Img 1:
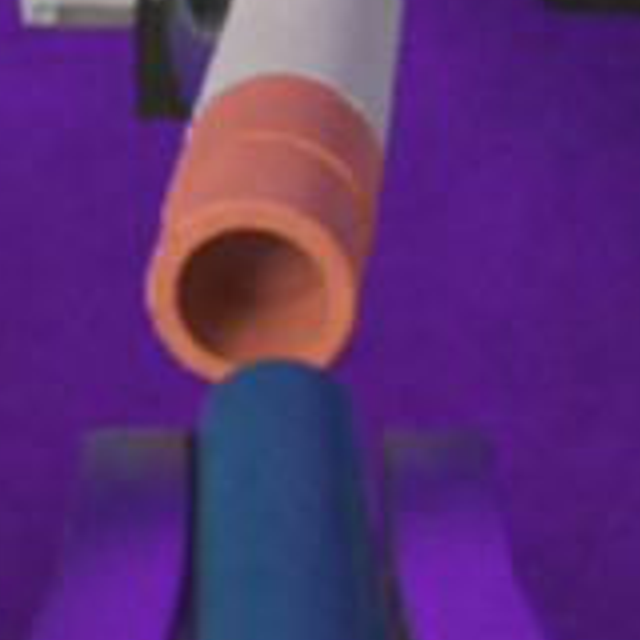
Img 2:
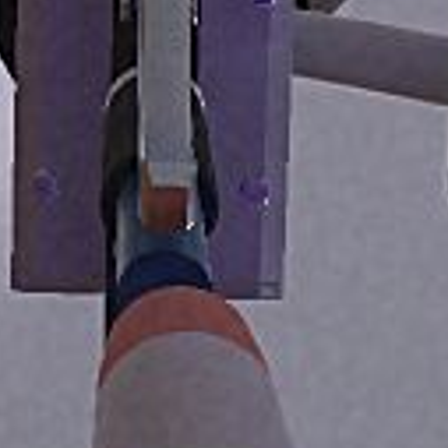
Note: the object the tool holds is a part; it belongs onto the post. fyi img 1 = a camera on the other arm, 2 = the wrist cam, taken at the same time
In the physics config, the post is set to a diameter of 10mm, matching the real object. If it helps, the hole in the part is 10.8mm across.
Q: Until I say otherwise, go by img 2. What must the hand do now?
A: Swing the part's rear end 6 degrees away from the camera, pivoting on its leading end. Move the part 1.1 mm left and 1.6 mm towards the camera. Then slide it straight on.
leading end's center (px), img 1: [251, 298]
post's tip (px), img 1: [278, 427]
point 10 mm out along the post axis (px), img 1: [275, 358]
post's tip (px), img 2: [164, 295]
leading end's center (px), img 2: [180, 359]
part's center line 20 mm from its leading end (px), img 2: [186, 407]
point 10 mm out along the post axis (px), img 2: [166, 324]
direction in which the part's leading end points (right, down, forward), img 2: [-0.13, 0.08, 0.99]
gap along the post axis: 16.7 mm
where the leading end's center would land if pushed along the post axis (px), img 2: [176, 309]
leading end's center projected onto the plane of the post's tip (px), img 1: [254, 410]
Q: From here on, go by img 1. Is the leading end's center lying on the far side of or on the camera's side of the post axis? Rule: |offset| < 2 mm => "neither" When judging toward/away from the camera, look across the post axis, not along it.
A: neither
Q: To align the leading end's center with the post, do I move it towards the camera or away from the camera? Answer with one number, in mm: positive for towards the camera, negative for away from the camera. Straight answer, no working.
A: -1.3
